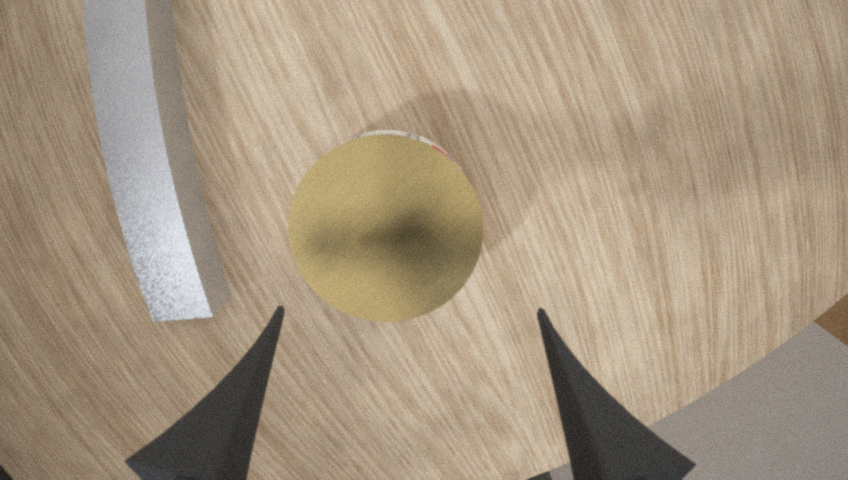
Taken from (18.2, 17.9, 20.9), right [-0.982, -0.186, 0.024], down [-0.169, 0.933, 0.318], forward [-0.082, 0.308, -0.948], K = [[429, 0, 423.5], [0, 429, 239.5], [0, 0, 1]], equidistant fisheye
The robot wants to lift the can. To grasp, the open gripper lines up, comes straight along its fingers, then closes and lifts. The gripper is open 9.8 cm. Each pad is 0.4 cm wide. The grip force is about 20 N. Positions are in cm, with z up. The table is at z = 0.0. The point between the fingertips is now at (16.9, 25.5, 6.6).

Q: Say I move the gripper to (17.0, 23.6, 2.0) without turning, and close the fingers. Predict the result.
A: A finger hits the can on the way in.

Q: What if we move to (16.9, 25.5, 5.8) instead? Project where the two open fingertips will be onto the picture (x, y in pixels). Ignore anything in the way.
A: (289, 299) and (531, 301)

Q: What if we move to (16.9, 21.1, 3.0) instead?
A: (315, 179) and (541, 182)

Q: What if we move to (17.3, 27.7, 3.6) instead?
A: (292, 318) and (500, 321)

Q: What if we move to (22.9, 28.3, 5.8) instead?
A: (166, 326) and (375, 338)

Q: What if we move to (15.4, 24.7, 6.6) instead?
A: (324, 297) and (578, 297)

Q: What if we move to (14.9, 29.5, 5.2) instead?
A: (332, 379) and (544, 378)
